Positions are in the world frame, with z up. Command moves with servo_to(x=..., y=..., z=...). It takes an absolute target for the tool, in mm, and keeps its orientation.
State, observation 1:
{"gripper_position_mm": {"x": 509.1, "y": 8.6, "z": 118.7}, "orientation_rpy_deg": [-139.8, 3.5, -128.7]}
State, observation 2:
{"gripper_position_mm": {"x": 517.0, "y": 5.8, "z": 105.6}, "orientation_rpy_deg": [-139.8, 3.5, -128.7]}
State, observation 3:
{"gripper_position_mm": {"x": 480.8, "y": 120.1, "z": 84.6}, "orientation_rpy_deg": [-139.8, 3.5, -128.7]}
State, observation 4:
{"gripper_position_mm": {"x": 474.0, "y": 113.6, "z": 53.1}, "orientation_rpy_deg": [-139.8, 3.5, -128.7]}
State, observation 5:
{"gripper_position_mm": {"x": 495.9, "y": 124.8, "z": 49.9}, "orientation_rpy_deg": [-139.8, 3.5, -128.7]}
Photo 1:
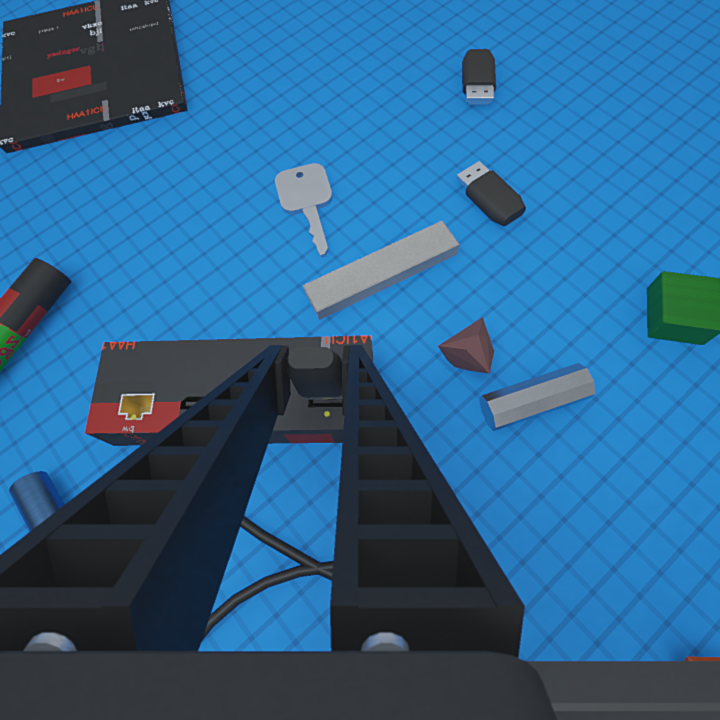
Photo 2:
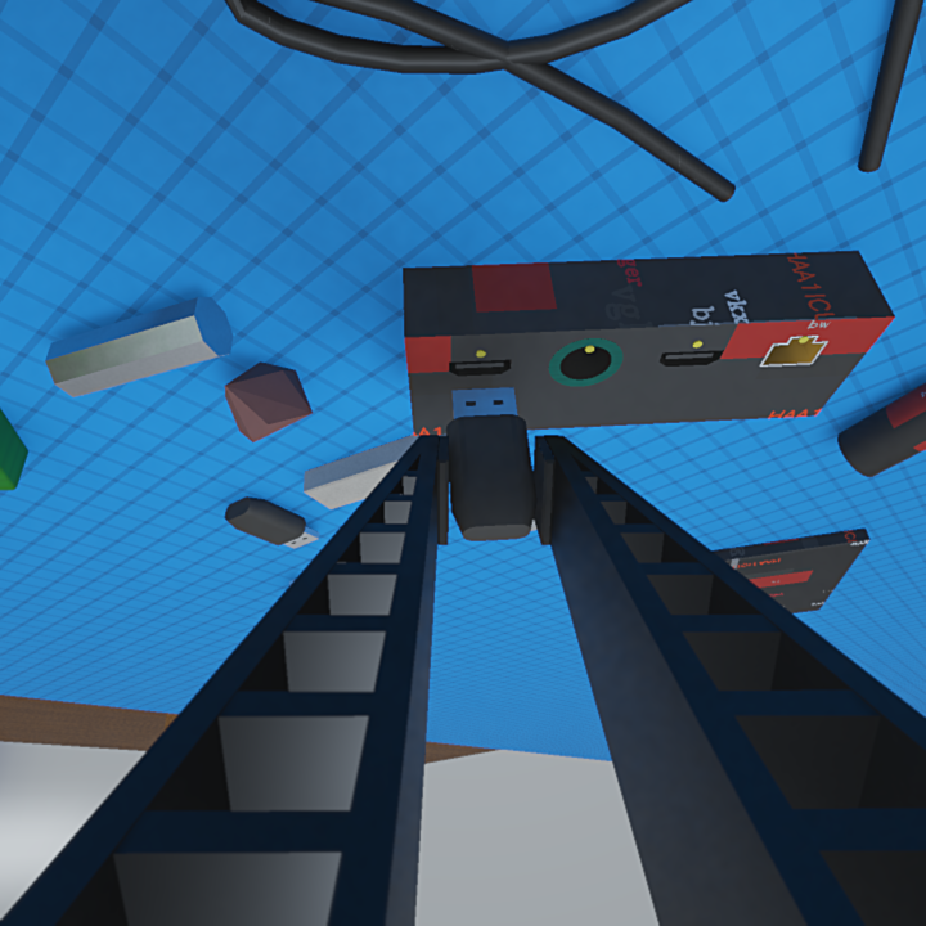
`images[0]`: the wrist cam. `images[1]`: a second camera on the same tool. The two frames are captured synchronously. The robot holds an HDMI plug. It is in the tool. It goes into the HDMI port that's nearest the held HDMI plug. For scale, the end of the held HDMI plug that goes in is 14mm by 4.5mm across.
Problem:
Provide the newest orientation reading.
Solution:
[-139.8, 3.5, -128.7]
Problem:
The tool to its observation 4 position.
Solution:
servo_to(x=474.0, y=113.6, z=53.1)
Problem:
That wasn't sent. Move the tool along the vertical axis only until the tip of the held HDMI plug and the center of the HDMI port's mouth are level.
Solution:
servo_to(x=495.9, y=124.8, z=42.5)
